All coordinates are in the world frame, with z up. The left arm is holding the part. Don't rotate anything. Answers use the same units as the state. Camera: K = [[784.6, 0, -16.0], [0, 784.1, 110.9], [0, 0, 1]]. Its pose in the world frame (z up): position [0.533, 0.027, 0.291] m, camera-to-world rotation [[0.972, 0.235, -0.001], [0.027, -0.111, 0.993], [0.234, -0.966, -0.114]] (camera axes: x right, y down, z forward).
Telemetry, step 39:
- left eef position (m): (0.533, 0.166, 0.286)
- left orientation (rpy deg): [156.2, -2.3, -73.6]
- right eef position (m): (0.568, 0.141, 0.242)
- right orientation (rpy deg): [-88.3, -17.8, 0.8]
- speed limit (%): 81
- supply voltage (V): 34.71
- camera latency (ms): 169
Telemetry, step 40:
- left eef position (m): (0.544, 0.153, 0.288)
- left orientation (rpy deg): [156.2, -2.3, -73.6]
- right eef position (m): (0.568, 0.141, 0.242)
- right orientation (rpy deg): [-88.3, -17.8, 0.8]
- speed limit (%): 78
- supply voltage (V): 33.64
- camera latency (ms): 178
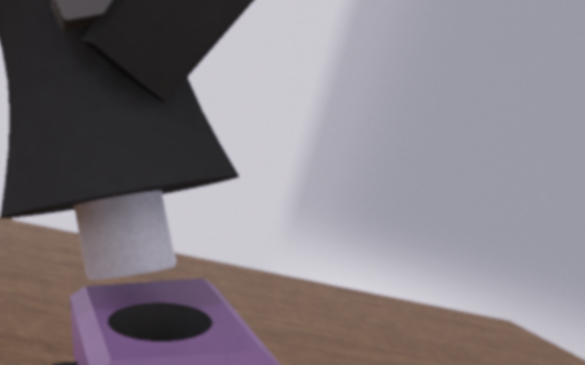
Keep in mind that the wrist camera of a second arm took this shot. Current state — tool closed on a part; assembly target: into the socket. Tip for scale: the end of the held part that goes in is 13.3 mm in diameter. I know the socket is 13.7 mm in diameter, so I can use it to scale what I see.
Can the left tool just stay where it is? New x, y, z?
(0.544, 0.153, 0.288)

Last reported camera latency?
178 ms
